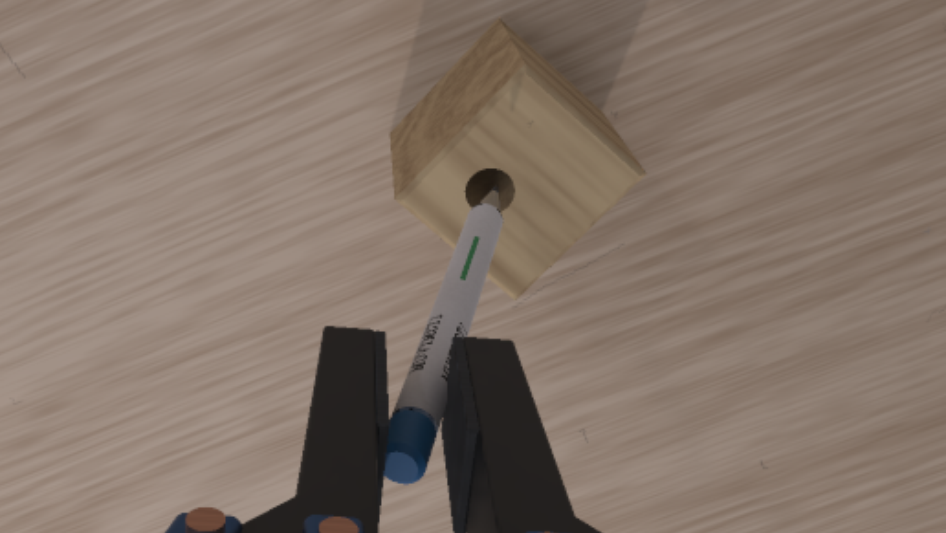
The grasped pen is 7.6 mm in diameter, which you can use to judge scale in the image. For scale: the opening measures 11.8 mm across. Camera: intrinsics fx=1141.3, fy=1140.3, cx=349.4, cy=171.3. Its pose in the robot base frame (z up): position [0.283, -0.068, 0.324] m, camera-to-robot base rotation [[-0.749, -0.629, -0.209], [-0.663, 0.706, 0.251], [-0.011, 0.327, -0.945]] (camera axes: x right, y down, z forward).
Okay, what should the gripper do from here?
Swing the grasped pen's tail end 15° right, pivoting on its leading end. Shift the grasped pen 2 mm left and 5 mm to the far side. Then slide it straight in.
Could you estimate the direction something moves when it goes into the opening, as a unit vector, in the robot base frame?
[0.00, 0.00, -1.00]
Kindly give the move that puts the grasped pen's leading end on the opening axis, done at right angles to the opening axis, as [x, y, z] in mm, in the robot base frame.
[-3.2, 3.7, 0.0]
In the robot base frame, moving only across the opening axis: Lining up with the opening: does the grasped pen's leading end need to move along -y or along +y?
+y
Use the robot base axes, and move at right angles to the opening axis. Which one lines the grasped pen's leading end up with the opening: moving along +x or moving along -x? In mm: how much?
3 mm -x
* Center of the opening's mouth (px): (490, 191)
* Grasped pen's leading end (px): (496, 187)
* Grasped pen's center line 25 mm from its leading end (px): (479, 237)
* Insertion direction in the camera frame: [0.01, -0.33, 0.95]
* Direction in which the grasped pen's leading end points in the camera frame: [0.25, -0.40, 0.88]
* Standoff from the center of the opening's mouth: 11 mm
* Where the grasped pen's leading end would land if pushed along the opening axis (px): (491, 172)
